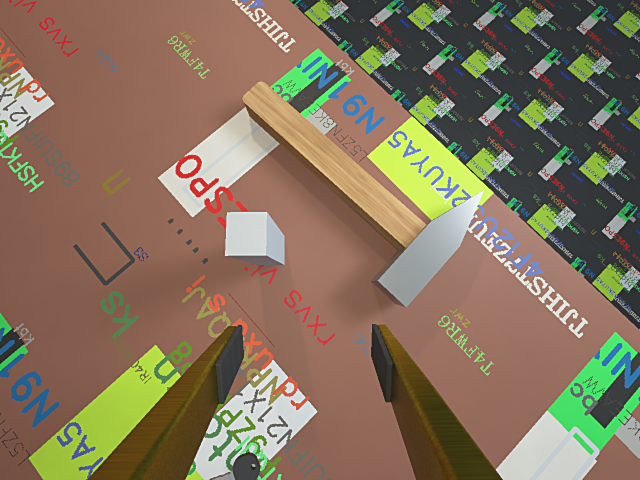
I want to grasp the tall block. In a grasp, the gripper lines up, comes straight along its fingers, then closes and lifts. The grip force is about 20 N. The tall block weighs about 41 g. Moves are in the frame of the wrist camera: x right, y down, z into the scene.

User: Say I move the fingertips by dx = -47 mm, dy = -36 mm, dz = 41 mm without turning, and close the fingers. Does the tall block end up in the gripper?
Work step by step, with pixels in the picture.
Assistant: Open fingertips: (187, 260) and (285, 259)
Their height above the table: 58 mm
Way in: clear.
The fingers overlap it by 22 mm from their tips.
Width at the pads: 25 mm
Once gripped, the pads press on it head-on.
Weight: about 41 g
Center of mass: (261, 243)
The pads can hold that.
Answer: Yes

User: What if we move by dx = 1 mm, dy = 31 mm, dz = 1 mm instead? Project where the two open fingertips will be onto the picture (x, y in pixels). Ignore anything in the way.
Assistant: (247, 403) and (373, 402)

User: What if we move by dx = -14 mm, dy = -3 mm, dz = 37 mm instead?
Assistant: (237, 313) and (337, 312)

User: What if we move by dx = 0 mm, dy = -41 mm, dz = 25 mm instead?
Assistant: (255, 253) and (363, 252)

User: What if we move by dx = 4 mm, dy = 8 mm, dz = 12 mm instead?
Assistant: (258, 347) and (375, 346)

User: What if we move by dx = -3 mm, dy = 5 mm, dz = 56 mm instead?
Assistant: (262, 317) and (352, 316)

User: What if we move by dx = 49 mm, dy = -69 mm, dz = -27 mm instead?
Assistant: (351, 187) and (511, 186)

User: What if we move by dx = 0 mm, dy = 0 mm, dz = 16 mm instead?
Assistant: (251, 329) and (365, 329)

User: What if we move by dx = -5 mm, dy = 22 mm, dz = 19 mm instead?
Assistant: (243, 368) and (355, 367)
